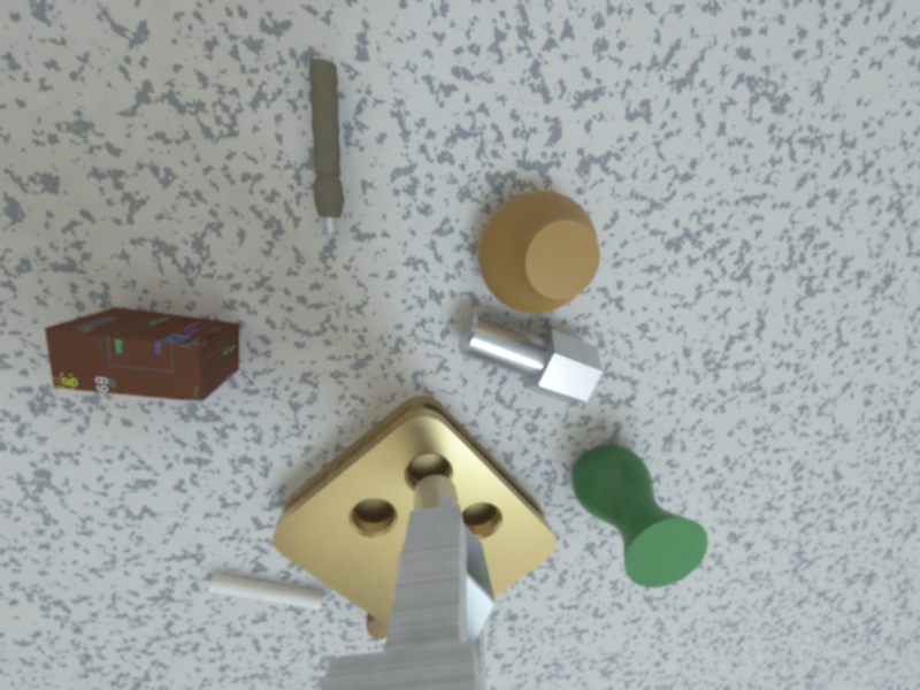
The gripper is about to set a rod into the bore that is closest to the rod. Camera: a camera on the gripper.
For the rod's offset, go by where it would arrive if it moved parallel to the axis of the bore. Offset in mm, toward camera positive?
-3 mm
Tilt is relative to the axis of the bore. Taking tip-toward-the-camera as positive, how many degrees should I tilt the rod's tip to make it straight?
6 degrees
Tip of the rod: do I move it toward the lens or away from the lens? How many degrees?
Toward the lens, 6°
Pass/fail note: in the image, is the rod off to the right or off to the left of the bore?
Off to the right
